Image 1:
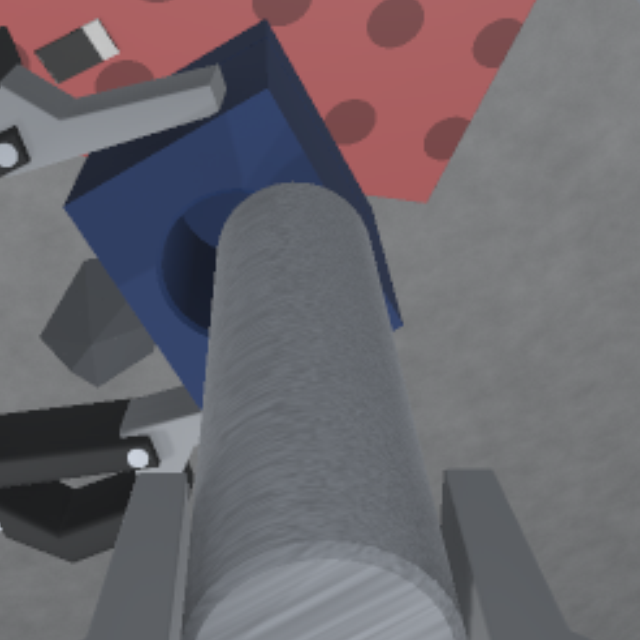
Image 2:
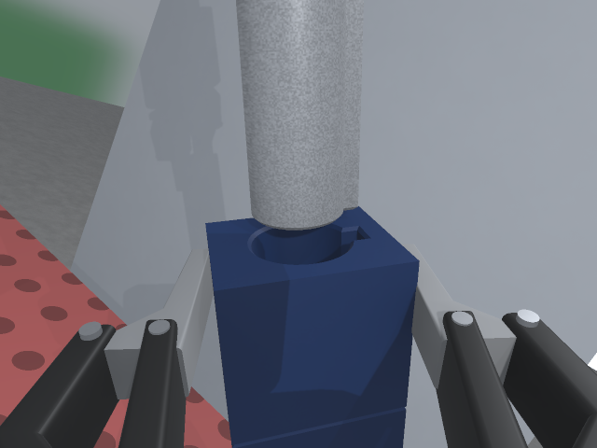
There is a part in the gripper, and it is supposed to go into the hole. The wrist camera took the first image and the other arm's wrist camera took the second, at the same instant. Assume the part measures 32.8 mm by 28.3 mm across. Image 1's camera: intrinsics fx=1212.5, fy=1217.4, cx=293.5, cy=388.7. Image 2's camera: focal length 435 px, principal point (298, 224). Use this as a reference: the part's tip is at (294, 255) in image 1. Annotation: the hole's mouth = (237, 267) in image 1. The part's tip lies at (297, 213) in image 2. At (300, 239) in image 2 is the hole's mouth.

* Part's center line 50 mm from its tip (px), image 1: (302, 372)
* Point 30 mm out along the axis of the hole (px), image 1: (234, 331)
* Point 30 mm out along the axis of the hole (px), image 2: (297, 136)
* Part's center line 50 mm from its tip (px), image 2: (292, 37)
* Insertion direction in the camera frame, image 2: [0.03, 0.92, 0.38]
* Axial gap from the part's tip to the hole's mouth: 4 mm
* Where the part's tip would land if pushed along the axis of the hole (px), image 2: (297, 225)
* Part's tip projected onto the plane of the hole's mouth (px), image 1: (293, 248)
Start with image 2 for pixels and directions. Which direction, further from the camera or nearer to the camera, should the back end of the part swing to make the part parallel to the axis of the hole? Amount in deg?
0°
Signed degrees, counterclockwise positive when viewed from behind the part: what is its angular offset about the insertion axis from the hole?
+2
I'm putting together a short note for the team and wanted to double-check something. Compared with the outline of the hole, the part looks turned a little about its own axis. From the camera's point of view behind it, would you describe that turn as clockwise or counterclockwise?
Counterclockwise
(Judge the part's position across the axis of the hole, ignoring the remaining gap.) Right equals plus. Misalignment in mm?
-1 mm
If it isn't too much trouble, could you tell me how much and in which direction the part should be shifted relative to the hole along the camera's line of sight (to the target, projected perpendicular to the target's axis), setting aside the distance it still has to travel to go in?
11 mm toward the camera
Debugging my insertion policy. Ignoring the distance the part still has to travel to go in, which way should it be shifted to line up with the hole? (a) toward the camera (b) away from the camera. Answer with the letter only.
a
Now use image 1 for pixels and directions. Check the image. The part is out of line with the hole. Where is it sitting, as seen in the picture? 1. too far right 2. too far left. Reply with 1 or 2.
1
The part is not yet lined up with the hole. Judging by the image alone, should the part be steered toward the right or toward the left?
Toward the left
